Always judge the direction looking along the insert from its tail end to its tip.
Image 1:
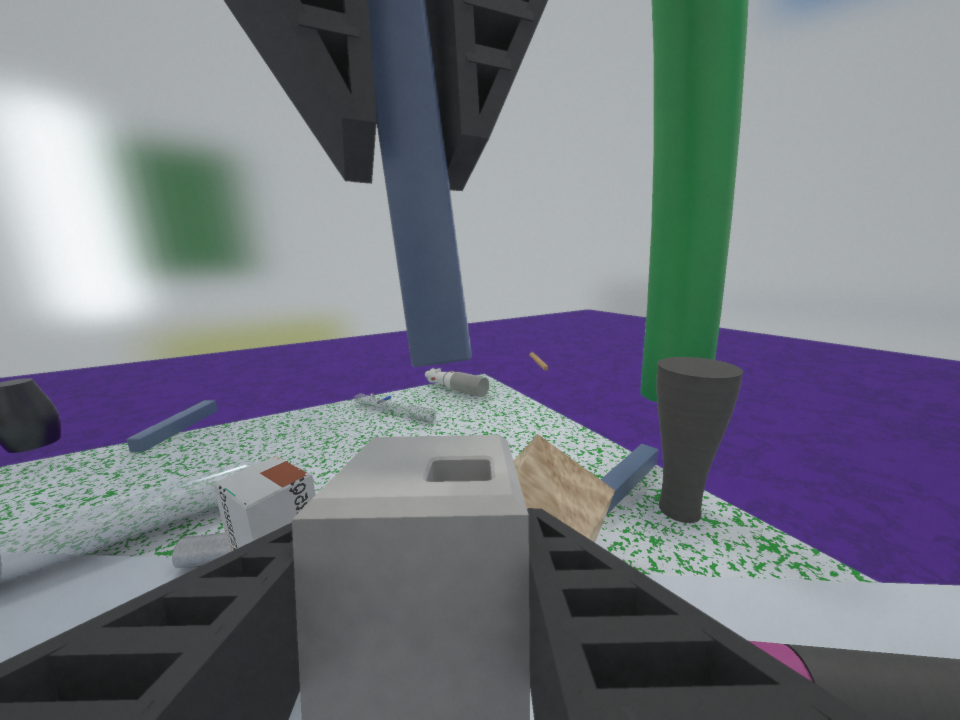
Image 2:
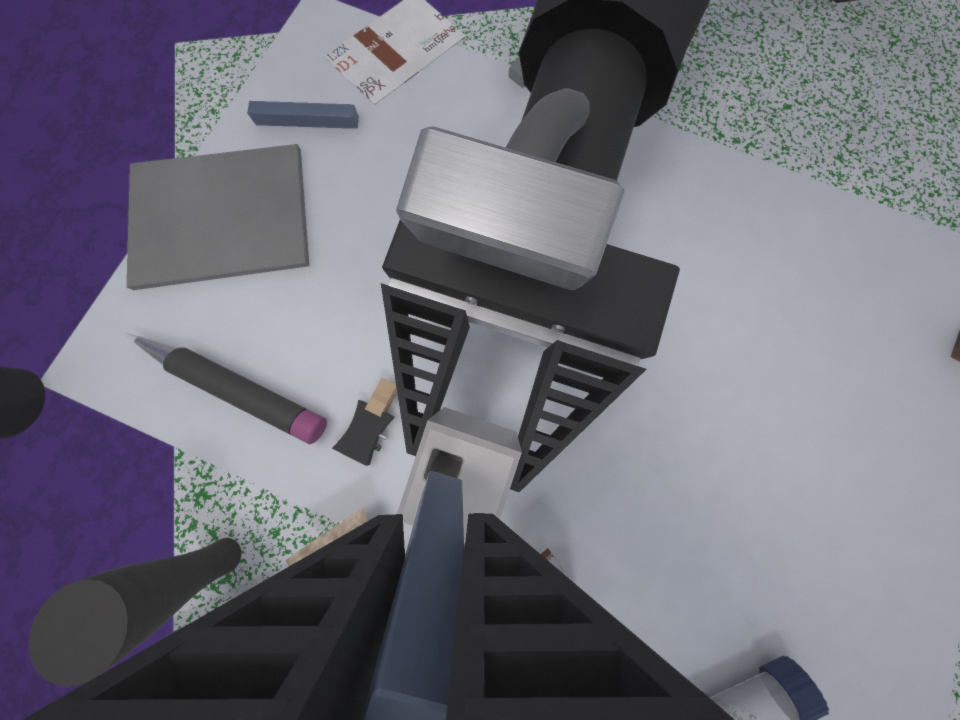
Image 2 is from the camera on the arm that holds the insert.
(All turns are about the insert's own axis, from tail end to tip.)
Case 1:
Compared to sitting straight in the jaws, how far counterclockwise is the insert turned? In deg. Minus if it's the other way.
-19
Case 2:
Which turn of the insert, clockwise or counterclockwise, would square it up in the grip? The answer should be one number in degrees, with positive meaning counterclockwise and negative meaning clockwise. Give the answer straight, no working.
19
